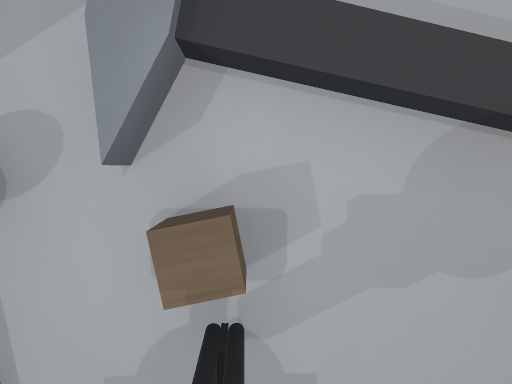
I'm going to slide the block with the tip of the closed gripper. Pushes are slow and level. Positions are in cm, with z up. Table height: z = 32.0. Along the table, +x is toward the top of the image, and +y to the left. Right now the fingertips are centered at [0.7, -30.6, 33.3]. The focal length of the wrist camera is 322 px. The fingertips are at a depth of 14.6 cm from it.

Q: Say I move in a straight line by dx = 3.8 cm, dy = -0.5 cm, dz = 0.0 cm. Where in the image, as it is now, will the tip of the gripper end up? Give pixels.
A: [234, 264]

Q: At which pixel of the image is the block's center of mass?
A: [202, 251]

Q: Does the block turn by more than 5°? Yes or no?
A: Yes

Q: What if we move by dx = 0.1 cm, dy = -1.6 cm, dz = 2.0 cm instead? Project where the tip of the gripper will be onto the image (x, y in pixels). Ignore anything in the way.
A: [262, 371]

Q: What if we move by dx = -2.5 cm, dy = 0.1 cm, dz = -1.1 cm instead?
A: [224, 382]
